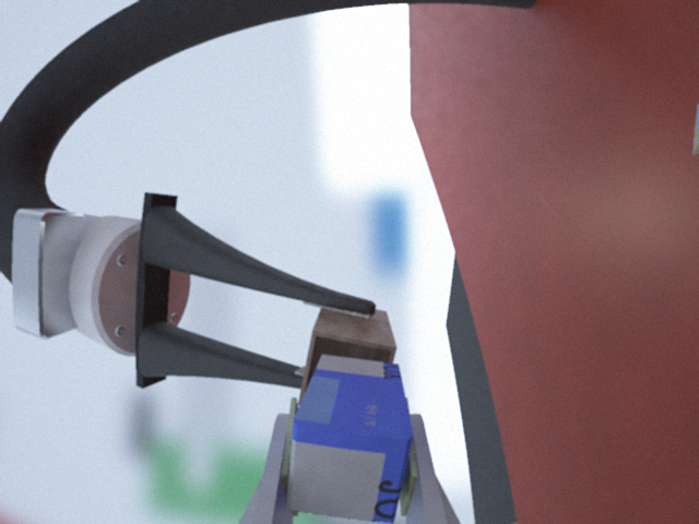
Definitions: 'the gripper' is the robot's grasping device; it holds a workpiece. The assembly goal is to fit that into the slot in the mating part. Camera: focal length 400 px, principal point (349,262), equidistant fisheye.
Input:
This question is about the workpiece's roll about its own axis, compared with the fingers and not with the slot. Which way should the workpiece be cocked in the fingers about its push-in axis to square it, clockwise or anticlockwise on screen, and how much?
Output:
anticlockwise, 7°
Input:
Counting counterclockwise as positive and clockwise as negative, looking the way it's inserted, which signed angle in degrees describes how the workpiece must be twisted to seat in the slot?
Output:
-5°
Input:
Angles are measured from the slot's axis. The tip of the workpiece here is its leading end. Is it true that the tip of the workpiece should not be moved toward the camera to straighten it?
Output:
No
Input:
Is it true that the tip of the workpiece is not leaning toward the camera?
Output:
Yes
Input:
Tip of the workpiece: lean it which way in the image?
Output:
Left
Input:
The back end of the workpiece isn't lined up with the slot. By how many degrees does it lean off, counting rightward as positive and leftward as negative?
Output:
-2°
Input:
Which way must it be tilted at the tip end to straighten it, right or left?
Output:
left
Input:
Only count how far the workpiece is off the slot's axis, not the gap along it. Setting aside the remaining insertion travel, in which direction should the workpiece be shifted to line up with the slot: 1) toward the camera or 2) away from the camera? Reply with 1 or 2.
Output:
1
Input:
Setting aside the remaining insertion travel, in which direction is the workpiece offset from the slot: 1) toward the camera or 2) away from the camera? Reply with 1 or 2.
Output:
2
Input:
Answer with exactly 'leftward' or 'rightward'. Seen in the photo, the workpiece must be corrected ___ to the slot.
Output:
leftward
